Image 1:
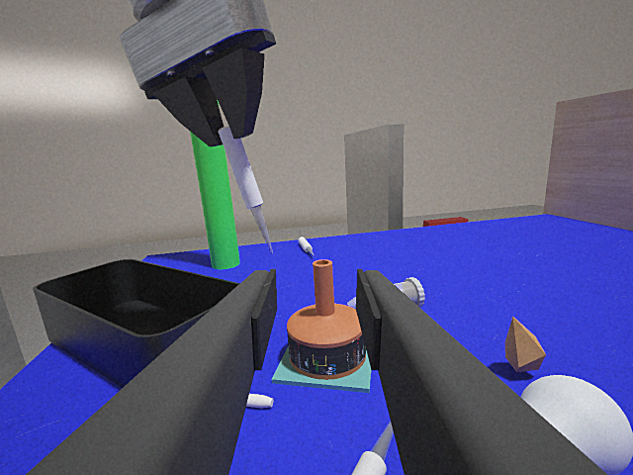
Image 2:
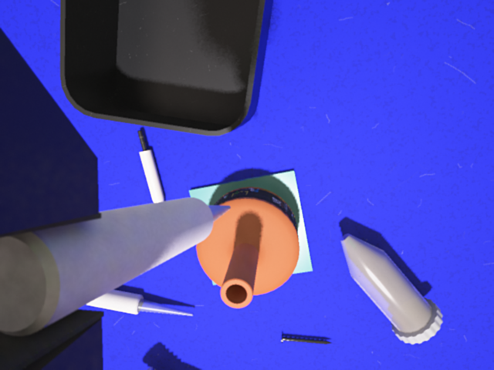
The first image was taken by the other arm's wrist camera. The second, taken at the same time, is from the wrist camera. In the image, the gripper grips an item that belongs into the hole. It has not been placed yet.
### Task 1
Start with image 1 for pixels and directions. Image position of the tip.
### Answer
(272, 253)
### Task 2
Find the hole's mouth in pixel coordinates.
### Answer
(322, 262)
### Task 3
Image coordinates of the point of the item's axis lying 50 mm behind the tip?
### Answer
(250, 193)
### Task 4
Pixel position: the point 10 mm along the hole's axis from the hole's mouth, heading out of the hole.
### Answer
(321, 249)
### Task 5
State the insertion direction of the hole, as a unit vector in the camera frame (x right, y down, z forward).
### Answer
[0.06, 0.97, 0.25]
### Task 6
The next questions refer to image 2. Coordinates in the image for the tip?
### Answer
(228, 207)
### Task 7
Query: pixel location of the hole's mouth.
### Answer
(236, 294)
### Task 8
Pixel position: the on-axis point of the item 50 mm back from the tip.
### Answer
(178, 224)
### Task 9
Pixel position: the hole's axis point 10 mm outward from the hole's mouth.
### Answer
(233, 306)
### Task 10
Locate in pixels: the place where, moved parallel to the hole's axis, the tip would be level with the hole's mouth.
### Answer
(230, 204)
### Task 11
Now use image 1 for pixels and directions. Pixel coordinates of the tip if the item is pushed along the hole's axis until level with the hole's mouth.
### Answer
(272, 259)
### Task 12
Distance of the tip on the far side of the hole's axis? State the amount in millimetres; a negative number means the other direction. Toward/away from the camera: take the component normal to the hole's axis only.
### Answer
18.6
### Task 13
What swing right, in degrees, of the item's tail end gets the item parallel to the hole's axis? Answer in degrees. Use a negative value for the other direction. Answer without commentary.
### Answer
13.4
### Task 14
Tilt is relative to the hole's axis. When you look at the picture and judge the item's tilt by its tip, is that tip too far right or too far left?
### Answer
The tip is too far right.
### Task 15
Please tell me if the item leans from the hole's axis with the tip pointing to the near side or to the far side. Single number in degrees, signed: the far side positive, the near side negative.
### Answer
0.5
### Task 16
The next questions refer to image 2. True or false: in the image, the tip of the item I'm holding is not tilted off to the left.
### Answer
True
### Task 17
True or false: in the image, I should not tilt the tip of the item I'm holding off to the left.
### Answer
False
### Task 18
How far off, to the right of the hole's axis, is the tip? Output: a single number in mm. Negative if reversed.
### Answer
-14.8
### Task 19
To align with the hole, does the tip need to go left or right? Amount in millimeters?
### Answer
Right, 14.8 mm
